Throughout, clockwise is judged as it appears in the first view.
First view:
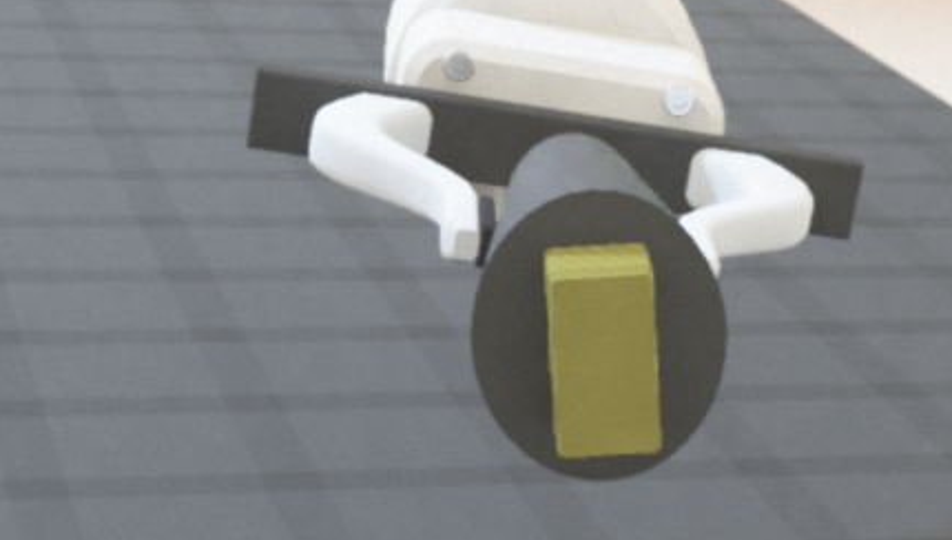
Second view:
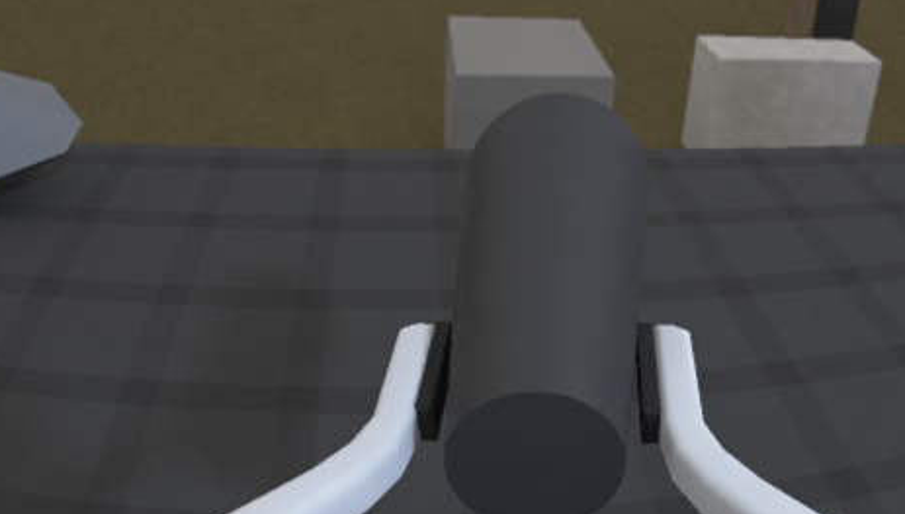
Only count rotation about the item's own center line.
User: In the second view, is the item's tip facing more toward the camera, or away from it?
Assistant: Away
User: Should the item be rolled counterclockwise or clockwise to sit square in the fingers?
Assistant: Clockwise
